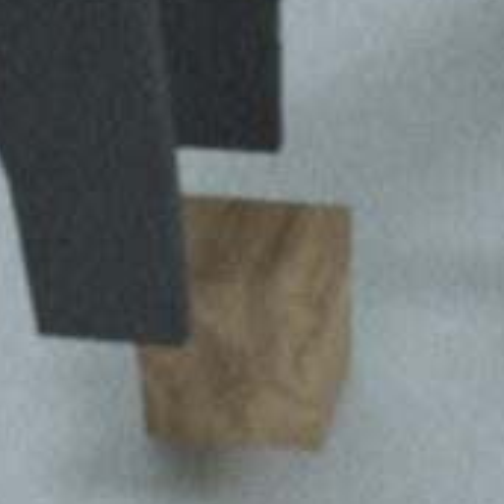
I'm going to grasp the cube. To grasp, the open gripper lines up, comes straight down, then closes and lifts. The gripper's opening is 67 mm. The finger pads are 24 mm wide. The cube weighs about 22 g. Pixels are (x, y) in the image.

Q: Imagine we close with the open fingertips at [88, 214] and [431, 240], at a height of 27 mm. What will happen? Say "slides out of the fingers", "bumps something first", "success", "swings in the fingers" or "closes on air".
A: success
